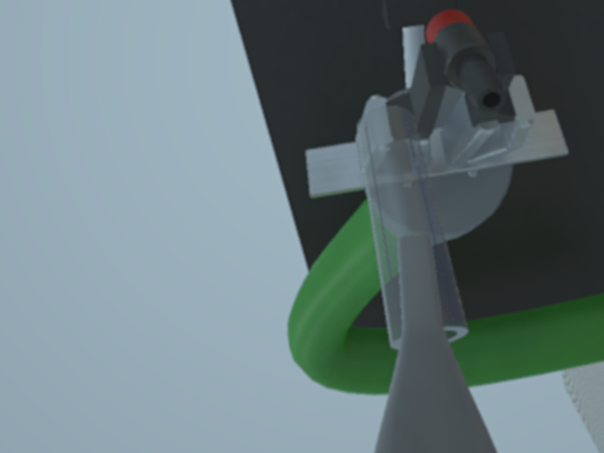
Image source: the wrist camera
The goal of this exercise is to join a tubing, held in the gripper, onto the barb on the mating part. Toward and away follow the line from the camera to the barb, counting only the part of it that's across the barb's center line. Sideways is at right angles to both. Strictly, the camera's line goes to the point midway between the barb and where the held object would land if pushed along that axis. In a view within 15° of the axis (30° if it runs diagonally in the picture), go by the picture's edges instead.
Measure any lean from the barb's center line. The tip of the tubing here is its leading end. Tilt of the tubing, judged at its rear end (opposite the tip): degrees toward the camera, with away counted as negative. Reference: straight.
-20°
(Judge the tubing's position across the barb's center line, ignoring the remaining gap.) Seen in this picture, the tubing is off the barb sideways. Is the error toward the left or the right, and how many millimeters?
Toward the left, 27.2 mm
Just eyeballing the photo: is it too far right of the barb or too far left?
It's too far left.
